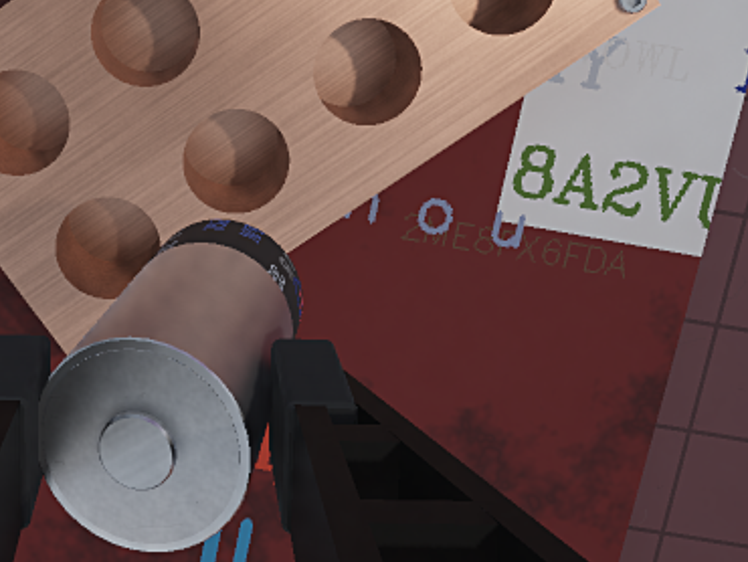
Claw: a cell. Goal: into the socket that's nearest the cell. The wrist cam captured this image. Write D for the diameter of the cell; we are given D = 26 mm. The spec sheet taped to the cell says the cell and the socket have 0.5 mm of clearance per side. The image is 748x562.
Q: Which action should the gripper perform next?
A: Swing the cell's tail end 14° to the right, pivoting on its tip. Shift the cell 6.4 mm to the right and 3.3 mm toward the top of the picture. Then slide it straight in.
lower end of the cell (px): [224, 295]
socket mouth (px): [236, 161]
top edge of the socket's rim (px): [236, 108]
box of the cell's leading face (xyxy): [148, 218, 303, 369]
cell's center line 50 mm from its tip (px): [138, 447]

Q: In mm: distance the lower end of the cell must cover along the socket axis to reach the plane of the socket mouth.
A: Can't tell exactly when looking along the axis: roughly 69 to 94 mm. A look from the side would settle it.
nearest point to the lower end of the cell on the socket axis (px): [263, 275]
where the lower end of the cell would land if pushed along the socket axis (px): [210, 174]
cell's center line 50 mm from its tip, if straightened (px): [242, 457]
